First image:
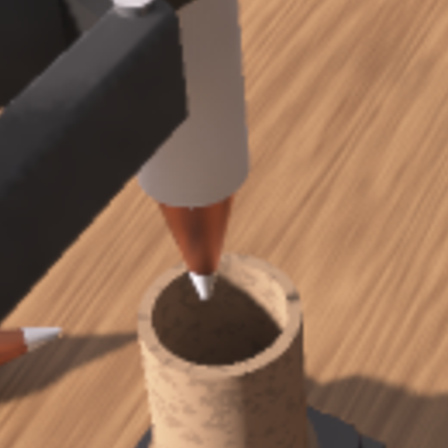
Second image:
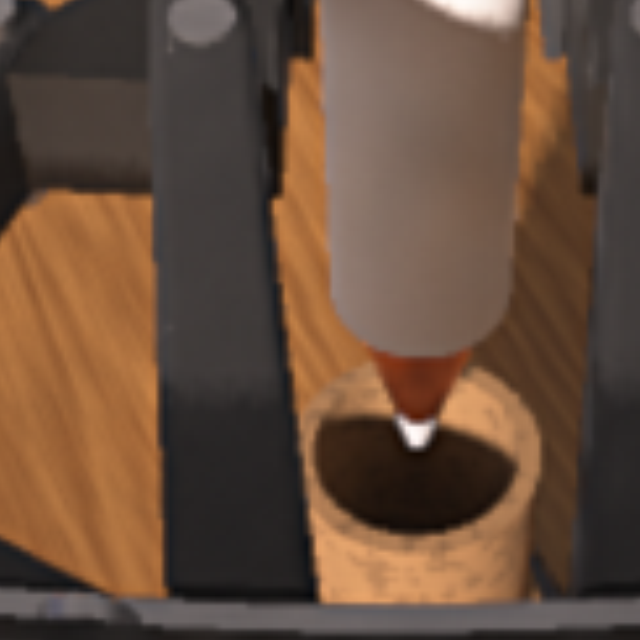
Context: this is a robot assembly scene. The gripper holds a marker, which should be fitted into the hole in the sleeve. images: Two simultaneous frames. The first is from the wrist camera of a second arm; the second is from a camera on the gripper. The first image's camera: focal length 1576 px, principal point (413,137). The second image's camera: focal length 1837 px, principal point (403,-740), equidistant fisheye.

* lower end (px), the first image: (206,294)
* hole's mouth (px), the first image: (220,313)
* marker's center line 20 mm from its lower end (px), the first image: (197,210)
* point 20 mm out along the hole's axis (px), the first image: (212,232)
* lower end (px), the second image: (418,439)
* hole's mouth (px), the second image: (416,452)
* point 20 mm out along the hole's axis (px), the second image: (417,357)
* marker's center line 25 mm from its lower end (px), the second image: (420,313)
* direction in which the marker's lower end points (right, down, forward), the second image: [0.00, 0.93, 0.36]
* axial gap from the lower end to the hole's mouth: 6.7 mm
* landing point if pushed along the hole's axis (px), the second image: (417,469)
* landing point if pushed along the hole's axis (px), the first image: (208,320)
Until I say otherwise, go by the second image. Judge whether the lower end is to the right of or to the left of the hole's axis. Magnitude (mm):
0.2 mm right
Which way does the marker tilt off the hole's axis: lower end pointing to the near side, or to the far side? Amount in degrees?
0 degrees
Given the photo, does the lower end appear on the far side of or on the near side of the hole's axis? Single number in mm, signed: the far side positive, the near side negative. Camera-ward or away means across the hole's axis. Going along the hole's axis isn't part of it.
-2.5
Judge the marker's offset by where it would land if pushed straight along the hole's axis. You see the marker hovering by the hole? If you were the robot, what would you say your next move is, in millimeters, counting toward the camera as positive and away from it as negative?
-2.5 mm
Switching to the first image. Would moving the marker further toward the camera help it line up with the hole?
No
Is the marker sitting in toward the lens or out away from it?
in
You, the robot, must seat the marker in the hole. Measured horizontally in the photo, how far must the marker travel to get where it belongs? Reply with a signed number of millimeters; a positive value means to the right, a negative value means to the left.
+2.0 mm
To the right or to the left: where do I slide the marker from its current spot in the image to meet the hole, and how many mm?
To the right, 2.0 mm
